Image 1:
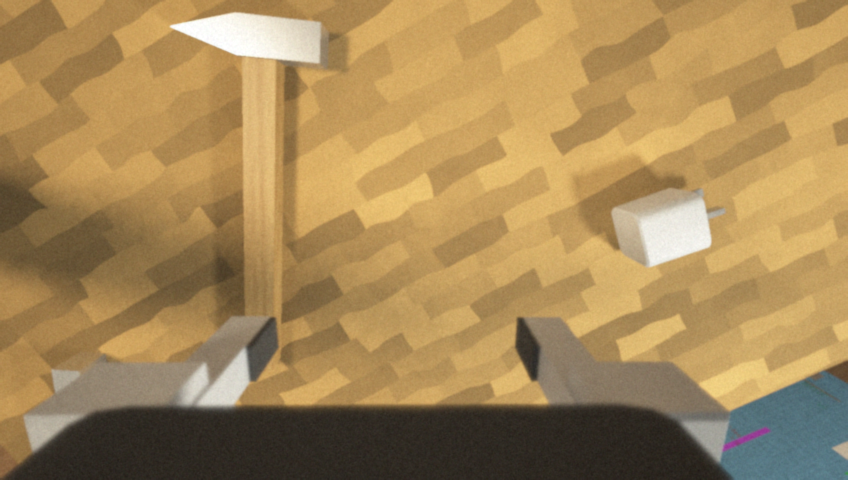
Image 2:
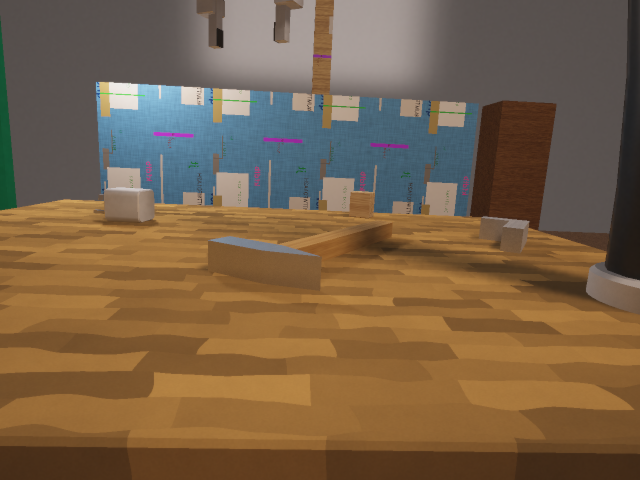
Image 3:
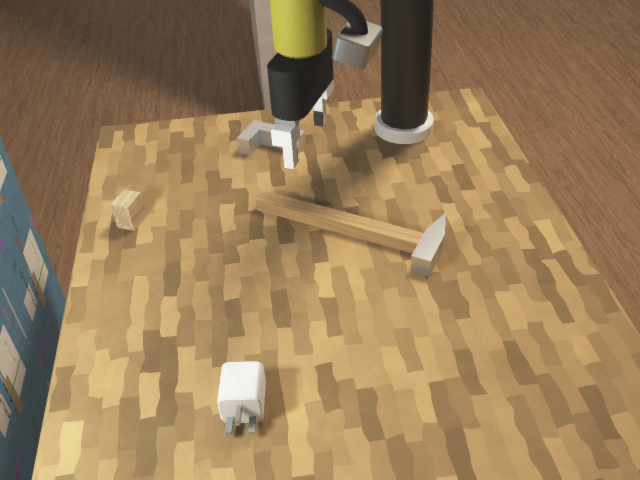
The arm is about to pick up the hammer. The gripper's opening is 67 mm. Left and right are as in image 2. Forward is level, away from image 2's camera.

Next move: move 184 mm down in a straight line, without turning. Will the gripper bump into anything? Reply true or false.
false
